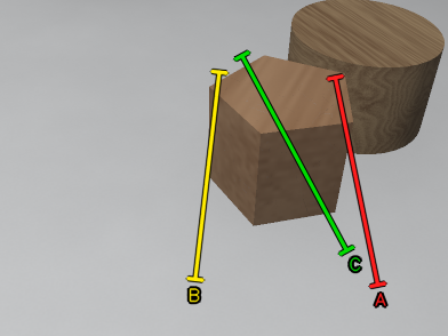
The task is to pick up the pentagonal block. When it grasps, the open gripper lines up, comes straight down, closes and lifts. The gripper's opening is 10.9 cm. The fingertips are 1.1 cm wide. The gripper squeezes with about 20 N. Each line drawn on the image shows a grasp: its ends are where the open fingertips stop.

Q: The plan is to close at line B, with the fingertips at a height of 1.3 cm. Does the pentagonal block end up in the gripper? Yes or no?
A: No
